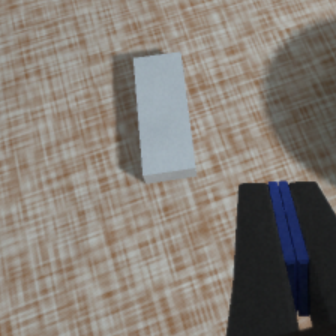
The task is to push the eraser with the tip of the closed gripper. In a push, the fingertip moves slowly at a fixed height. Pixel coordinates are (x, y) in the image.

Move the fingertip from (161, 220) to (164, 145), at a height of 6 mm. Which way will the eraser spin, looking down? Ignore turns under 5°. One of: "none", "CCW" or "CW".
none
